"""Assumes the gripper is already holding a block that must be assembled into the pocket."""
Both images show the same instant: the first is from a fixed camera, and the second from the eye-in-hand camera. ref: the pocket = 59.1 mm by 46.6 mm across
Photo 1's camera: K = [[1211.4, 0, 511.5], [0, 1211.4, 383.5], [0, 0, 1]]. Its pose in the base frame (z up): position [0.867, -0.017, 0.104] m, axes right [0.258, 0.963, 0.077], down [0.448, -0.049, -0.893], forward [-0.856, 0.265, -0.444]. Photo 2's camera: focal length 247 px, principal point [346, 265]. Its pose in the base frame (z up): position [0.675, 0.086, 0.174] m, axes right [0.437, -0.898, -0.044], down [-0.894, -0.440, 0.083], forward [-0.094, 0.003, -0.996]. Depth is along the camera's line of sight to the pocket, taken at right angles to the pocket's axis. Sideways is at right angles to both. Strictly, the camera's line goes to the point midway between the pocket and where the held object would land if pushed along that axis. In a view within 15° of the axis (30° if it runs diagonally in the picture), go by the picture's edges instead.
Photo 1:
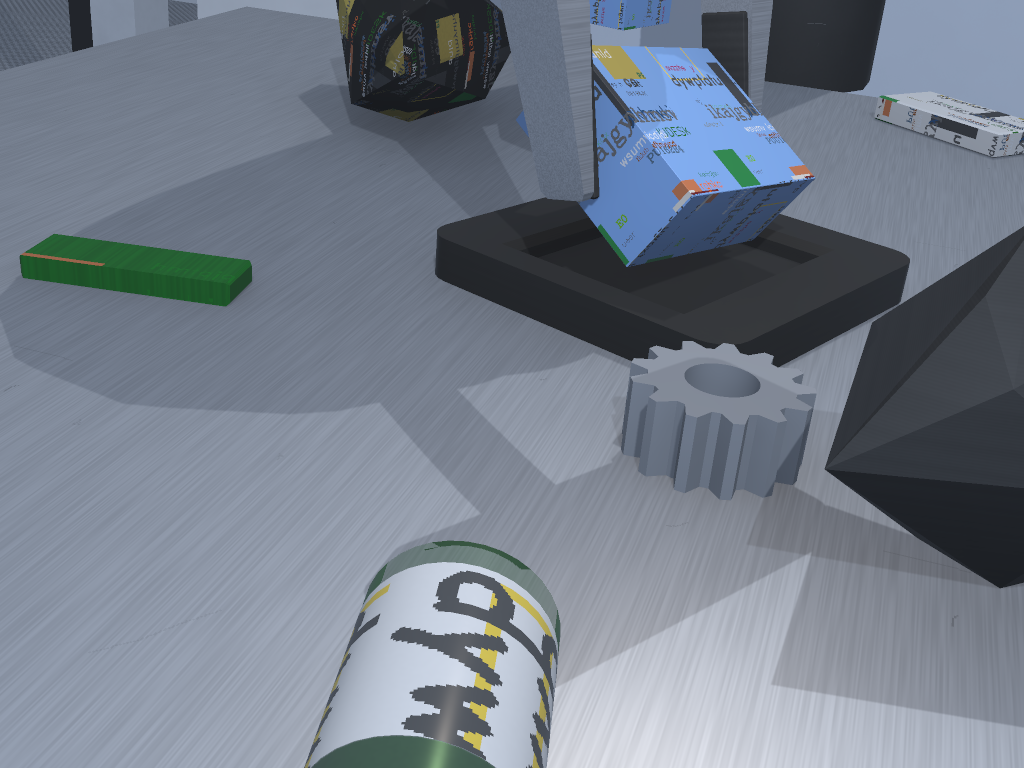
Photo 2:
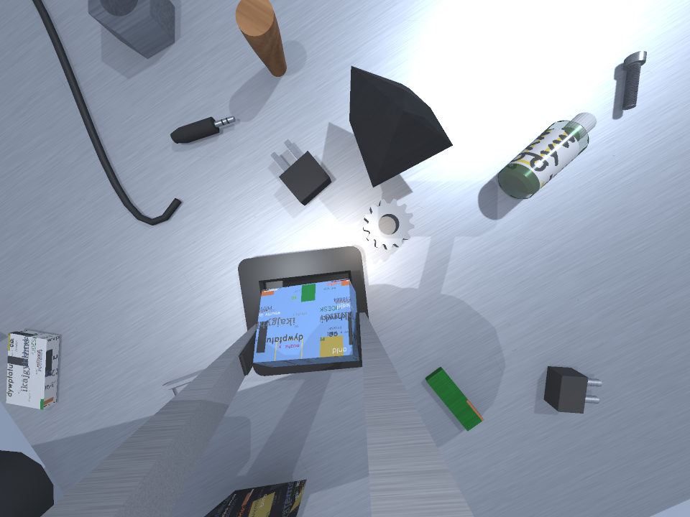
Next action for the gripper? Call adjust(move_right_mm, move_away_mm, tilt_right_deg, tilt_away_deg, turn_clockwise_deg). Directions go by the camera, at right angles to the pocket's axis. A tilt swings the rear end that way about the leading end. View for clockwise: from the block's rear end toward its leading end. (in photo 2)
adjust(-9.1, -2.0, 25, 24, 0)
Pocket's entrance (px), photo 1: [672, 246]
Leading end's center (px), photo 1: [640, 183]
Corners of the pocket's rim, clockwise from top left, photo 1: [514, 244], [665, 198], [823, 249], [681, 308]
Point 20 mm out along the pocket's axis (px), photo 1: [684, 163]
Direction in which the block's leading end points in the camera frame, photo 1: [-0.54, 0.58, 0.61]
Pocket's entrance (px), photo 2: [309, 312]
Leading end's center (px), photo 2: [315, 328]
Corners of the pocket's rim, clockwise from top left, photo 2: [261, 283], [347, 273], [356, 340], [271, 349]
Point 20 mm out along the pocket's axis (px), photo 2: [302, 321]
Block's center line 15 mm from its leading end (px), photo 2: [306, 322]
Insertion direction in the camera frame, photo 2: [0.04, -0.08, 1.00]
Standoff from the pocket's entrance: 14 mm
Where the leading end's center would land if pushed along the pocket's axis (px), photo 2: [318, 321]
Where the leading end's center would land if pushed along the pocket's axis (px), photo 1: [632, 243]
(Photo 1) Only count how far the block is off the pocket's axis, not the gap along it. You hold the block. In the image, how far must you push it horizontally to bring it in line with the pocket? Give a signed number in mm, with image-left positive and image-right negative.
-9 mm
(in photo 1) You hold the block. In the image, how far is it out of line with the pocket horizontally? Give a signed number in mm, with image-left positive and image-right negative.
+9 mm
